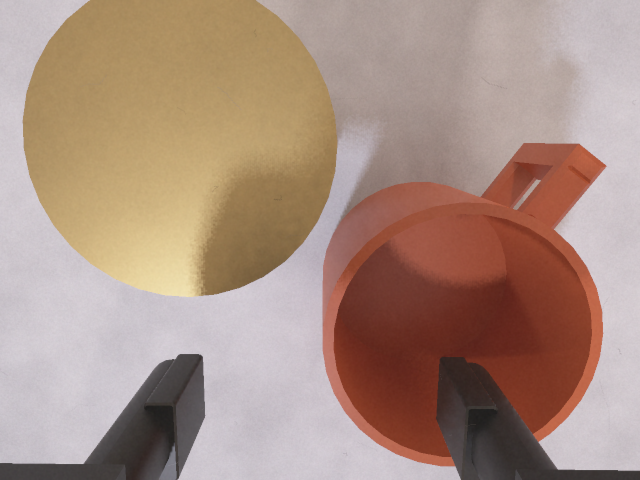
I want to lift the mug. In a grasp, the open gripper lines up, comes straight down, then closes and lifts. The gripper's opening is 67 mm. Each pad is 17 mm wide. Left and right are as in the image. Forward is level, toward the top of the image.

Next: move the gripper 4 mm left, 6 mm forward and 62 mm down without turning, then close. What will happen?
It's held firmly, and lifts cleanly.
